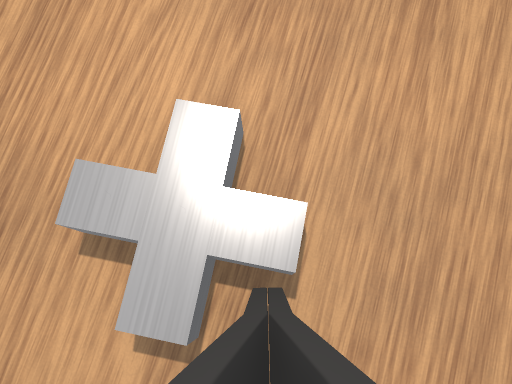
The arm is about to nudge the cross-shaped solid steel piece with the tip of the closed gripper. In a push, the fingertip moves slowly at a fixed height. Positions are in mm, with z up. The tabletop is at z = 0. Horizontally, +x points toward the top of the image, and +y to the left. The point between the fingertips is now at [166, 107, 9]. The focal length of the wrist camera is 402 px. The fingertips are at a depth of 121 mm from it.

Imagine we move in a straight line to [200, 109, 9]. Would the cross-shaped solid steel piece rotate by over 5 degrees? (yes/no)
yes

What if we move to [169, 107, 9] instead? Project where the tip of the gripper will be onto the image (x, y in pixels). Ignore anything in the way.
[268, 314]
